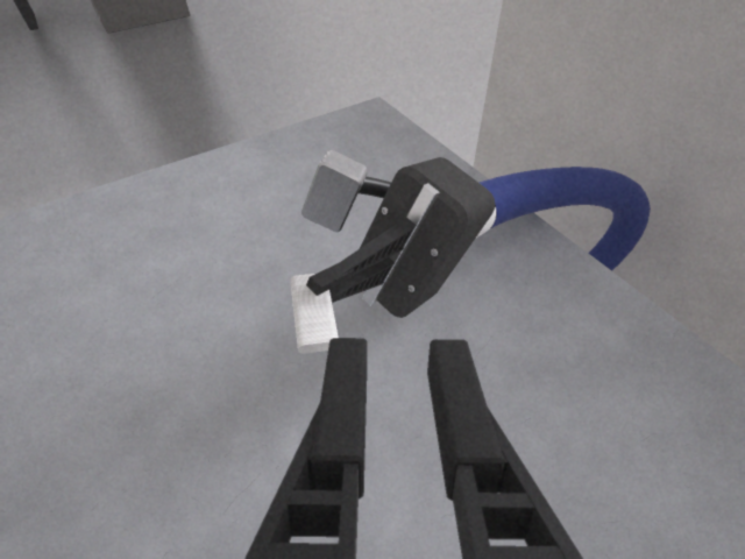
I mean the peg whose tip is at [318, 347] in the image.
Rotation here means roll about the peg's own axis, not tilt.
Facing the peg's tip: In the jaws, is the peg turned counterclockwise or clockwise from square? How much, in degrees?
counterclockwise, 18°
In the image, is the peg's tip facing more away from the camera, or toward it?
toward
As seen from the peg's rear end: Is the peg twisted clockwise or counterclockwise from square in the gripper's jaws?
clockwise
